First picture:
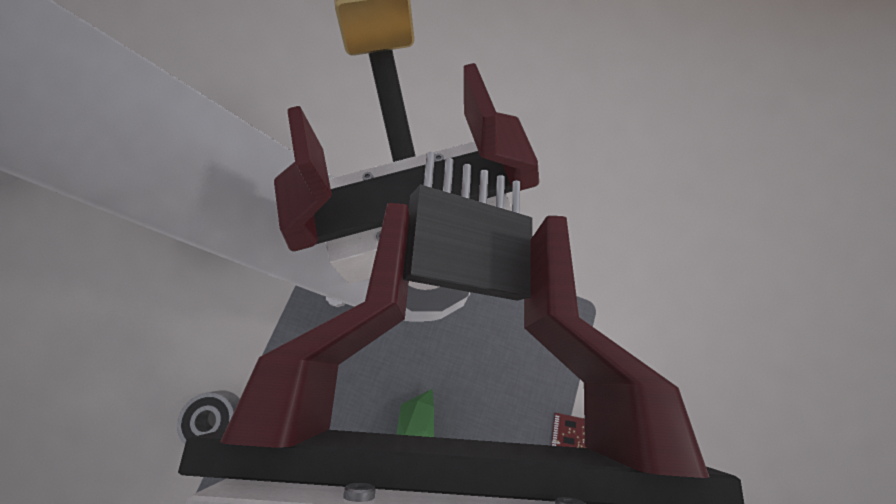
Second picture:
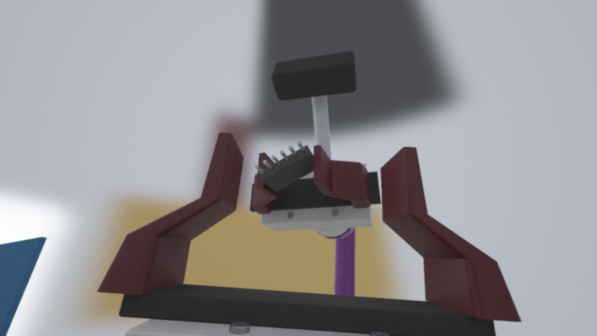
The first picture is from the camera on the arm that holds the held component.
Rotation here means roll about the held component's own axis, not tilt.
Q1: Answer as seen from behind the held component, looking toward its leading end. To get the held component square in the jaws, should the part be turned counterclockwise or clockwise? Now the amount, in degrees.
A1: 25° counterclockwise
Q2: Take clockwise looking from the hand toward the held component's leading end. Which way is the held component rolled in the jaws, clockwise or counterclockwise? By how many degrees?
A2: 25° clockwise
